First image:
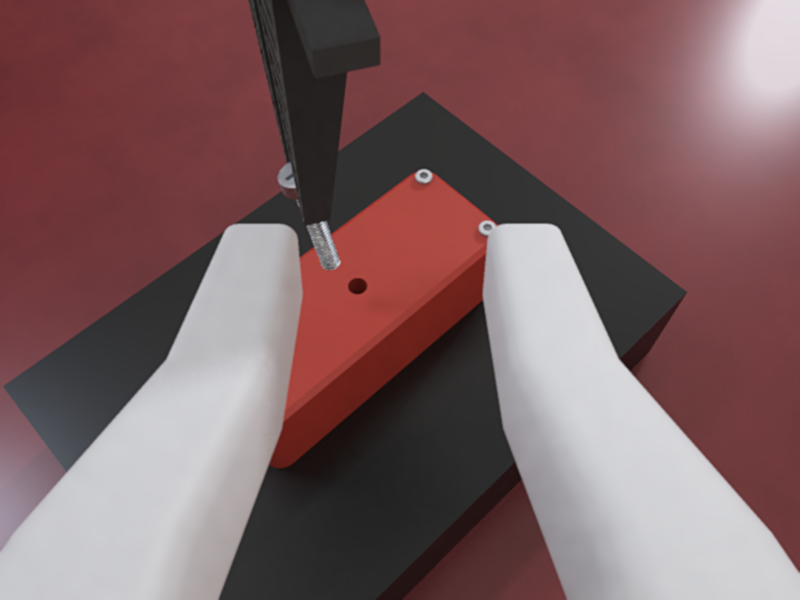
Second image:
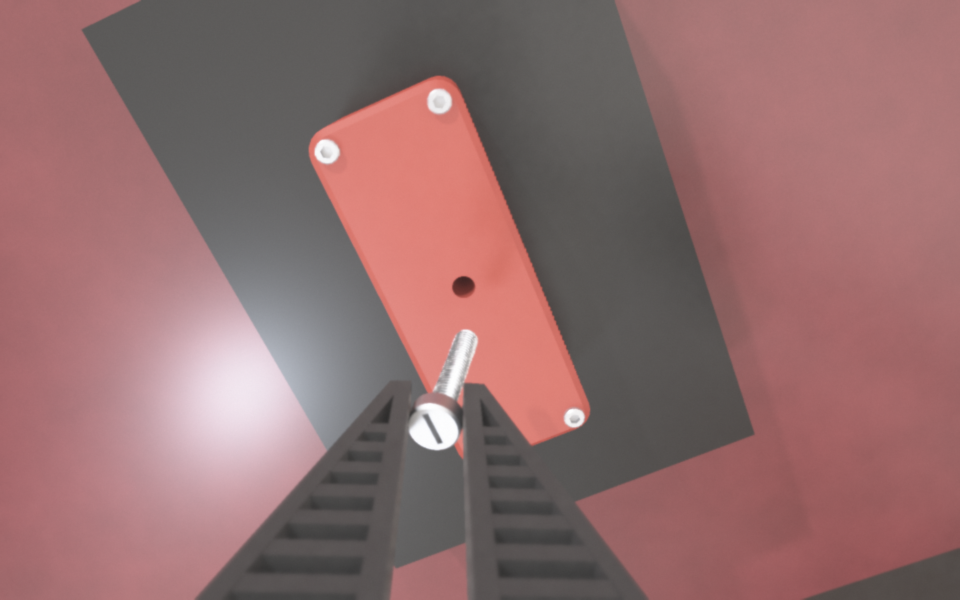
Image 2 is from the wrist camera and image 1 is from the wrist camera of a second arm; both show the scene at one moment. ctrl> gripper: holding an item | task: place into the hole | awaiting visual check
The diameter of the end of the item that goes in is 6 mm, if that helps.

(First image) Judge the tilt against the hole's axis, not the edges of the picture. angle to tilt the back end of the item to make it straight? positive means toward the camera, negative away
+10°
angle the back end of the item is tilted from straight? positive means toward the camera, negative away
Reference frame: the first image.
-10°
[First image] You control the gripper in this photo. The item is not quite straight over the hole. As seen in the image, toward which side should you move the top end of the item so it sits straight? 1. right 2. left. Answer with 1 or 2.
1
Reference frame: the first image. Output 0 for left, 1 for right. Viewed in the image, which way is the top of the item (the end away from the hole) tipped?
0
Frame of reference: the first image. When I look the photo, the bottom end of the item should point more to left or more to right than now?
left
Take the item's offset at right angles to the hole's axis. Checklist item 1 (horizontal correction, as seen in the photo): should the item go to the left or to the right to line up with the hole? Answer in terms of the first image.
Right
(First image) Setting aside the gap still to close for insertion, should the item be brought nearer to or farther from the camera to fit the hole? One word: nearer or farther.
farther
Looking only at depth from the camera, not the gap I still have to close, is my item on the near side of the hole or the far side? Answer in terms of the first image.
It's on the near side.
